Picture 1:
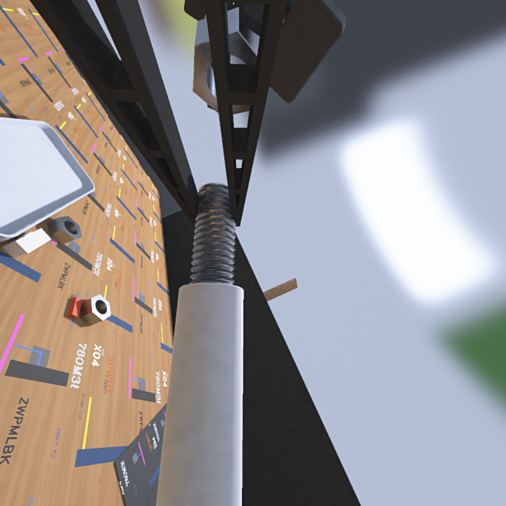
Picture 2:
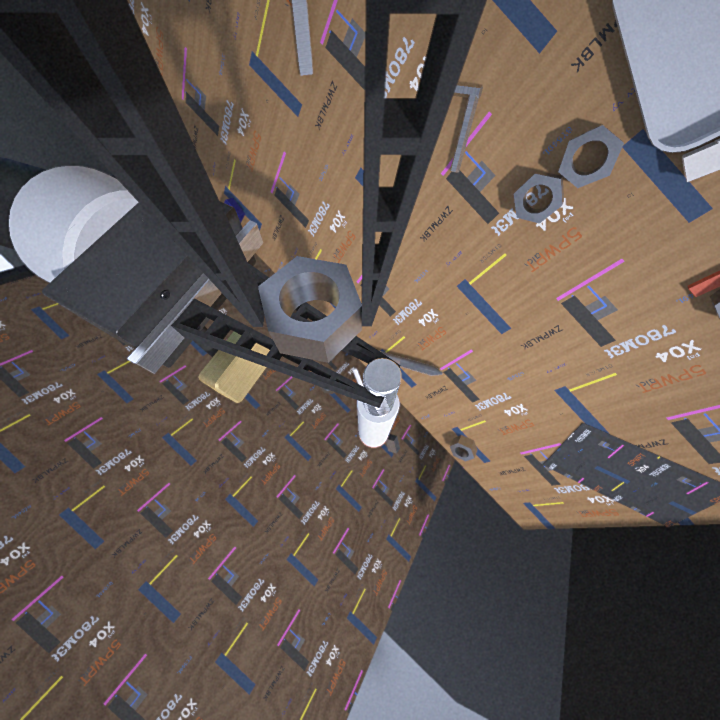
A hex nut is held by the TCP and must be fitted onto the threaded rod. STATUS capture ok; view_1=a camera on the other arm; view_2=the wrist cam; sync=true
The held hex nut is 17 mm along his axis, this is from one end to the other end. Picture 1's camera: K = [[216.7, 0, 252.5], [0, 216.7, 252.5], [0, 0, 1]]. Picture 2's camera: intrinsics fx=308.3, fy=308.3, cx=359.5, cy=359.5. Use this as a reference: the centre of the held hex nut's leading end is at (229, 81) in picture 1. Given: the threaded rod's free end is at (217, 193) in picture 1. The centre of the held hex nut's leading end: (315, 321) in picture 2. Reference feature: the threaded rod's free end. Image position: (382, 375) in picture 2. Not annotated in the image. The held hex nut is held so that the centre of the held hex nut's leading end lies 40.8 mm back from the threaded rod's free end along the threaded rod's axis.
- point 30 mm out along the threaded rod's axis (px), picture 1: (219, 148)
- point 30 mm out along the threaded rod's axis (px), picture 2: (386, 348)
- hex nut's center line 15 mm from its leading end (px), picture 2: (310, 299)
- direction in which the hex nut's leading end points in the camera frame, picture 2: [0.00, 0.41, 0.91]
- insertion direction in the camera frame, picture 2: [0.01, 0.41, 0.91]
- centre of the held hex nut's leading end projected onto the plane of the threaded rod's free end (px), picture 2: (326, 363)
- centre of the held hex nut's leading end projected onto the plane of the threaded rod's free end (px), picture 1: (226, 151)
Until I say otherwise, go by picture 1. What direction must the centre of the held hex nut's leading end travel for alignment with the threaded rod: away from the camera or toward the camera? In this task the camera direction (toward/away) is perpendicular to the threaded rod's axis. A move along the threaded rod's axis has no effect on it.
away
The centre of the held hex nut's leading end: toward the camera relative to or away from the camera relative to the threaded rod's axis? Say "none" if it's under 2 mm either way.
toward
